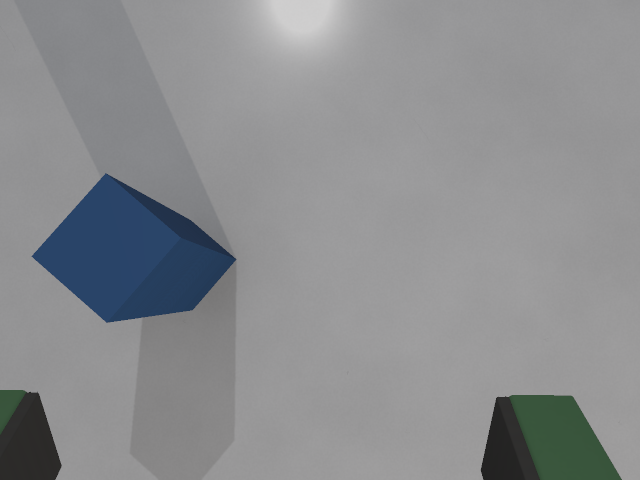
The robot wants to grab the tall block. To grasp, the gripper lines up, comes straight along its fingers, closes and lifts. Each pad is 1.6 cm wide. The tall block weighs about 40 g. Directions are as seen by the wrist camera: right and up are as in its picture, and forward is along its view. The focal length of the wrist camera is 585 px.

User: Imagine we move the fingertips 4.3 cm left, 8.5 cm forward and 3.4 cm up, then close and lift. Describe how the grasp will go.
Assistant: It's held firmly, and lifts cleanly.
